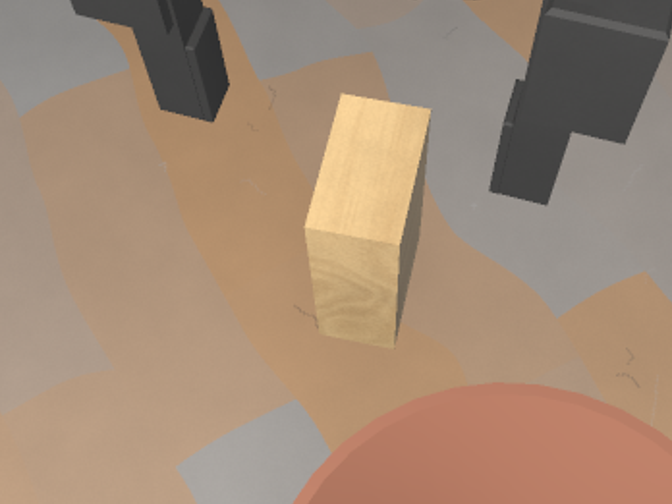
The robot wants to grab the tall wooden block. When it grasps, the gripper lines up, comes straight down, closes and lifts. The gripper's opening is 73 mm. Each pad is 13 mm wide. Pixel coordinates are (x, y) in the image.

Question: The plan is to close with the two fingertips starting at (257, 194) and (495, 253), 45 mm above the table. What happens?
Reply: It's held firmly, and lifts cleanly.
